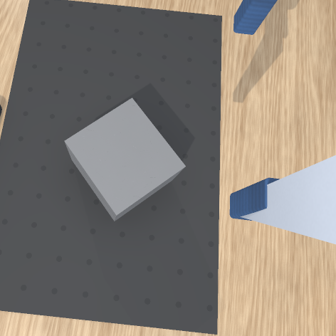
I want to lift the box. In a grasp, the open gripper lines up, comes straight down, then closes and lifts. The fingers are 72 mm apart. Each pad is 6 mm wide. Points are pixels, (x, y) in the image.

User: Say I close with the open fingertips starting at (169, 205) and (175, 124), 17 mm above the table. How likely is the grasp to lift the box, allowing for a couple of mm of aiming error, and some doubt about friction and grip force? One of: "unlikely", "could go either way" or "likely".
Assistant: unlikely
